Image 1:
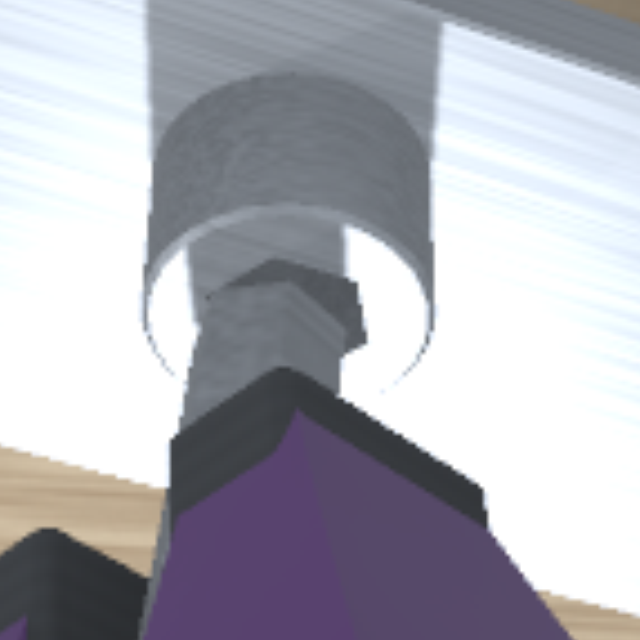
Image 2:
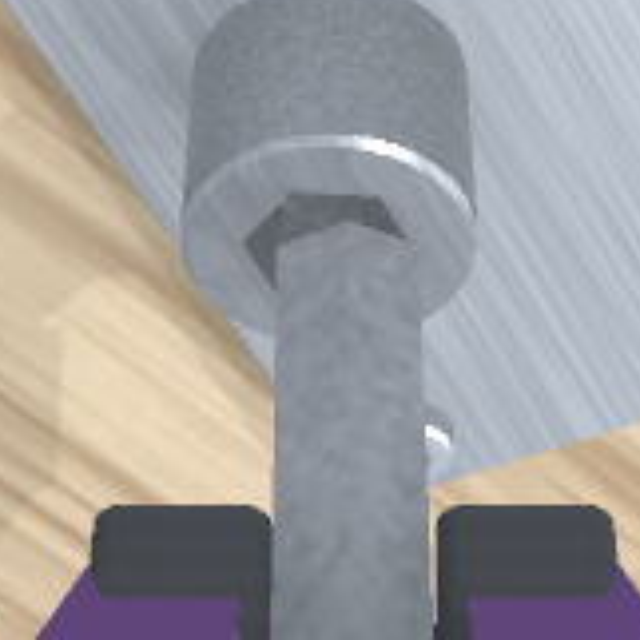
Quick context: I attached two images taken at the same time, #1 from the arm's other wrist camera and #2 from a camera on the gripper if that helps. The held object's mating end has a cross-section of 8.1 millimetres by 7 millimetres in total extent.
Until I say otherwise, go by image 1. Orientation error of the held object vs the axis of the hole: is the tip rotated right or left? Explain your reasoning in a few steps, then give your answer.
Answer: Tip at (270, 332)
10 mm back along its center line: (249, 466)
If it were straight, that would be at (265, 477)
The difference has a component of 16.5 px left
At about 20.71 px/mm, that's 16.5 / 20.71 = 0.8 mm
Its back end leans asin(0.8 / 10) = 5° that way, so its tip points right
Answer: Right
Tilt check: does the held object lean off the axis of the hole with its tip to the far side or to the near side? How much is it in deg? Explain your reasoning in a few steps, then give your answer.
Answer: If it were straight, the held object would be seen about 45° from end-on
It's seen about 41° from end-on
Its back end leans 45 - 41 = 4° to the near side, so its tip points to the far side
Answer: Far side, 4°
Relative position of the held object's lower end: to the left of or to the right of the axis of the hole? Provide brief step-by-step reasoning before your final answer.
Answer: Tip at (270, 332), hole at (288, 319)
Gap along the axis ≈ 0.5 mm
Pushed straight in, it lands at (270, 325)
Its miss has a component of 17.5 px left
Scale that way ≈ 19.54 px/mm
Offset = 17.5 / 19.54 = 0.9 mm
Answer: Left
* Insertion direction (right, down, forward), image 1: [0.03, -0.75, 0.66]
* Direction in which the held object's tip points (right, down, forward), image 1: [0.11, -0.70, 0.71]
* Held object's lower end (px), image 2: (347, 261)
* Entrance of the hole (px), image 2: (329, 248)
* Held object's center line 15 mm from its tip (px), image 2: (351, 565)
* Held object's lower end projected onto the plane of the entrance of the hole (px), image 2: (347, 253)
